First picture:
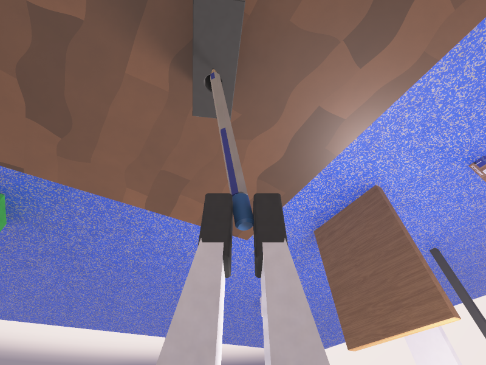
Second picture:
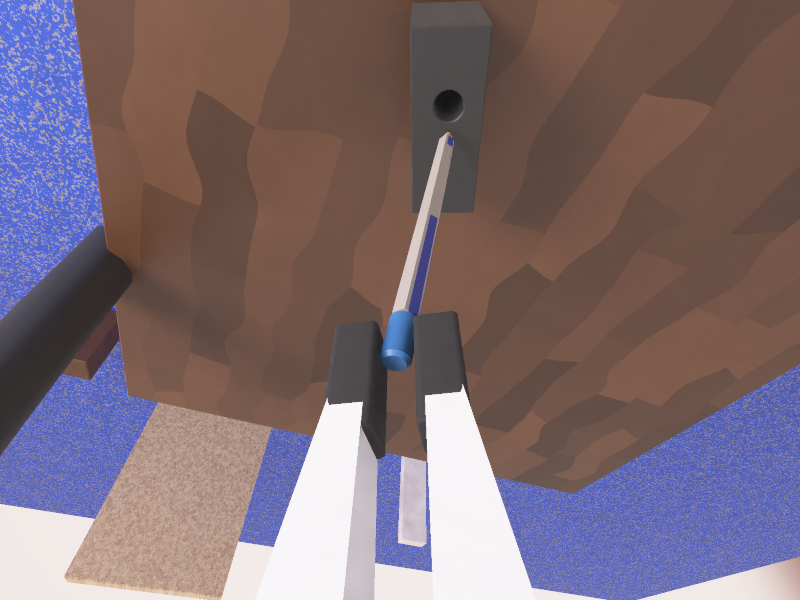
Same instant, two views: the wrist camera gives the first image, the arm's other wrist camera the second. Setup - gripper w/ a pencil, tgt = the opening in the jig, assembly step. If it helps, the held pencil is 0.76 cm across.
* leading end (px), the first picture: x=213, y=68
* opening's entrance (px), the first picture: x=213, y=83
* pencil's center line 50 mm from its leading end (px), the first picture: x=219, y=101
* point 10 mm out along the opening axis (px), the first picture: x=212, y=88
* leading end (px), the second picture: x=449, y=131
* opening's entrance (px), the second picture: x=448, y=106
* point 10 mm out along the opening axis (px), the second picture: x=449, y=114
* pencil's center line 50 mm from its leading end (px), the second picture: x=438, y=177
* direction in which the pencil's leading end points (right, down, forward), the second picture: [0.17, -0.66, 0.73]
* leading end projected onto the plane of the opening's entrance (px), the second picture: x=449, y=131
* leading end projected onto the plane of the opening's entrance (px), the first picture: x=213, y=68
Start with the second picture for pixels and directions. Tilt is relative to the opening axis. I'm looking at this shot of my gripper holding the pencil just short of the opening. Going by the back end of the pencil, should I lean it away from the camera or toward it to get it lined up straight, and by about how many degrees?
Away from the camera, 3°
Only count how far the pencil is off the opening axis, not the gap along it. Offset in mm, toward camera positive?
-11.5 mm
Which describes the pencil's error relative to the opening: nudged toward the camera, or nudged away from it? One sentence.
It's nudged away from the camera.
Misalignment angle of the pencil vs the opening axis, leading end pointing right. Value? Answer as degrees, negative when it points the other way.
7
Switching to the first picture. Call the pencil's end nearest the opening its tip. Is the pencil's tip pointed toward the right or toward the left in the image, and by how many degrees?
Toward the left, 8°
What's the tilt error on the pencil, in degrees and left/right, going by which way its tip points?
8° left
